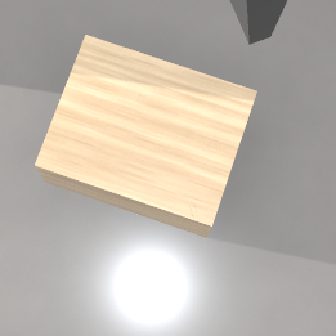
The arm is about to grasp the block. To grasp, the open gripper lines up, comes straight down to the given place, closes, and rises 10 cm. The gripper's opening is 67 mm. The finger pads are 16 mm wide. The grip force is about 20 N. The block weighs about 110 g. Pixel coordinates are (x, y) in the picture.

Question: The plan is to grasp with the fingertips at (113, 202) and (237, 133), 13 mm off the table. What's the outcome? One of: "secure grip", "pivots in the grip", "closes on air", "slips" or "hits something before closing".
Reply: hits something before closing
